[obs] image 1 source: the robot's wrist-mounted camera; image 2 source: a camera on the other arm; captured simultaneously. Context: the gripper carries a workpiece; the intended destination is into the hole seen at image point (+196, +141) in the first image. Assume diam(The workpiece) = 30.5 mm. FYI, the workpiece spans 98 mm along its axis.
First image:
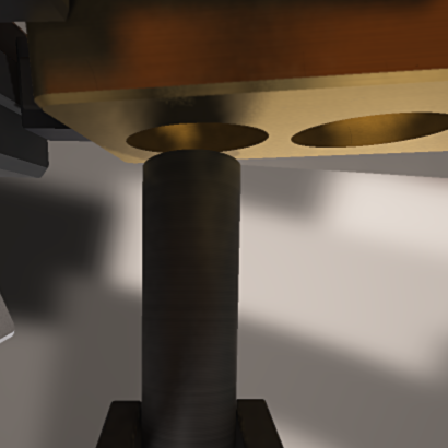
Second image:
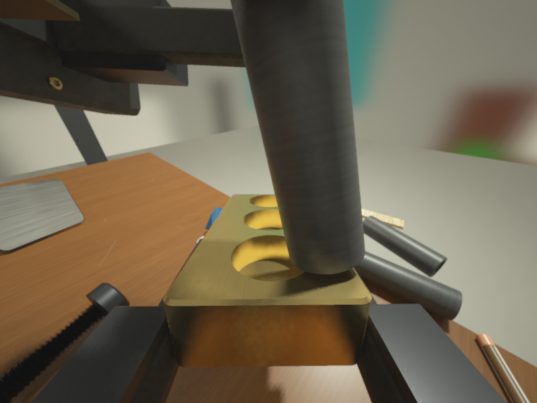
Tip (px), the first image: (191, 169)
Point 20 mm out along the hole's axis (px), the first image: (196, 224)
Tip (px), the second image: (324, 249)
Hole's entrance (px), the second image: (271, 253)
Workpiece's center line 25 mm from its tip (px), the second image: (315, 192)
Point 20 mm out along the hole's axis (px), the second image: (271, 210)
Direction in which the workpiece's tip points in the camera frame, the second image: [0.23, 0.93, 0.29]
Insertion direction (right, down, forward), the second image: [0.00, 0.96, 0.30]
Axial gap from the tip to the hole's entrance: 3.8 mm
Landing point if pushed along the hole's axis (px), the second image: (323, 256)
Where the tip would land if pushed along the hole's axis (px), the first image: (191, 156)
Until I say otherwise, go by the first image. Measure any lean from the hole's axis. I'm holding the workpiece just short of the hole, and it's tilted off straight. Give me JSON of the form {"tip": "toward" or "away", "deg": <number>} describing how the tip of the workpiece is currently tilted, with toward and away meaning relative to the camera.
{"tip": "away", "deg": 13}
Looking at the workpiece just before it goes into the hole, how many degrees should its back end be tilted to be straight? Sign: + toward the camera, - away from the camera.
-13°
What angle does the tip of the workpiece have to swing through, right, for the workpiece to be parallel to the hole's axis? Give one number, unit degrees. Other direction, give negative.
-1
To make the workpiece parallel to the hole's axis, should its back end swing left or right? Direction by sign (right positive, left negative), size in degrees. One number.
1
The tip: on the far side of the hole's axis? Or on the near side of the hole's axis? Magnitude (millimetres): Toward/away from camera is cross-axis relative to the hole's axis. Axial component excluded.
22.4 mm to the far side
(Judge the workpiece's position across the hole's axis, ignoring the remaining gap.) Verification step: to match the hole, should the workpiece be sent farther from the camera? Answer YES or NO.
NO
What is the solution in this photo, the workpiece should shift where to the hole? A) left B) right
B
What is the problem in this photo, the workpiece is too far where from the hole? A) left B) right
A
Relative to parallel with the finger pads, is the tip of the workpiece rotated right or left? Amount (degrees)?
2° right
